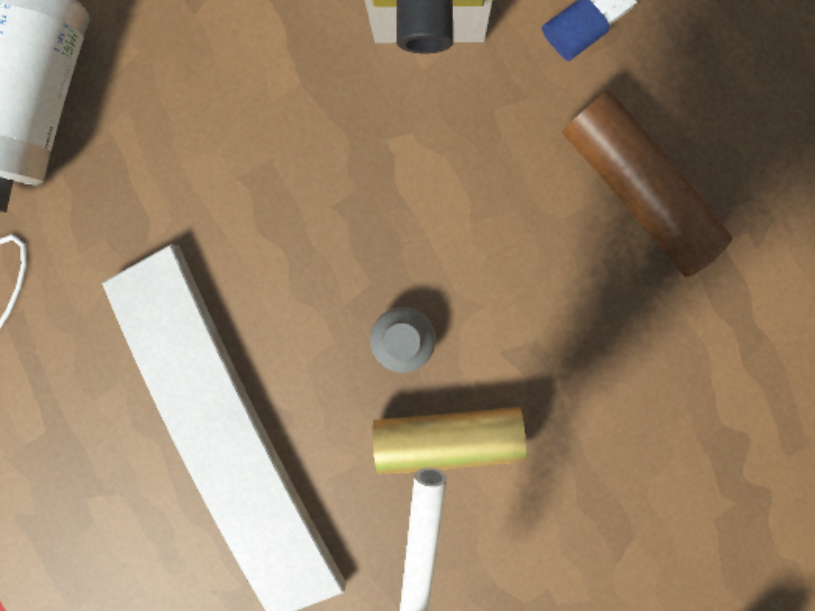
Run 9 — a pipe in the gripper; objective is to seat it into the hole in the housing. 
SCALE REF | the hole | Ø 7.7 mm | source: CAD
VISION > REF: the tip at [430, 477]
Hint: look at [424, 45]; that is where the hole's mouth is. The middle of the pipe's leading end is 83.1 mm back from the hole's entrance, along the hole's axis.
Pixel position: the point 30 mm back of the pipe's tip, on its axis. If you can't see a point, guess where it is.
[416, 587]
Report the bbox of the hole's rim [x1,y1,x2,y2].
[405, 38, 444, 51]
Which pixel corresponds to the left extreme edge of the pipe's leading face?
[414, 475]
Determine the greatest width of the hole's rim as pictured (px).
39 px
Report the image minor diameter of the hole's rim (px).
13 px
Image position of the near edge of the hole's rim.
[424, 38]
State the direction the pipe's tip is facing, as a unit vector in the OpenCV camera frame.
[0.09, -0.93, -0.34]
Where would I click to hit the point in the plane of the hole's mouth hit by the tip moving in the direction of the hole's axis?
[430, 37]
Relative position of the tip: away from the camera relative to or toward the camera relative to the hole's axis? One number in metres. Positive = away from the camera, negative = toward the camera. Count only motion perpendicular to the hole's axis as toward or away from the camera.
-0.004
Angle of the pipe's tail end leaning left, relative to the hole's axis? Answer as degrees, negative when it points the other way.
5
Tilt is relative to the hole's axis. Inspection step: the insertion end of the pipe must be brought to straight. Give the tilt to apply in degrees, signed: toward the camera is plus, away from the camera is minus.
-20°
